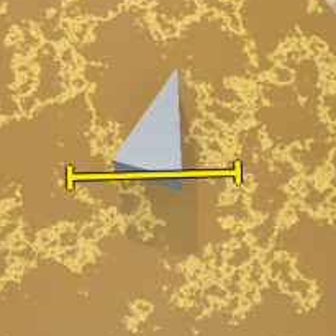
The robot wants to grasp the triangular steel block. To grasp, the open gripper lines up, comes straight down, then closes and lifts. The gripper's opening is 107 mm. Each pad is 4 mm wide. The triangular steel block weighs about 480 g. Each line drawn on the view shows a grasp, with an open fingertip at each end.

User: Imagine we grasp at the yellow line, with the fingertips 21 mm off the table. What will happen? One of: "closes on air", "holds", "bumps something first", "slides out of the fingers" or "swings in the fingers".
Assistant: slides out of the fingers
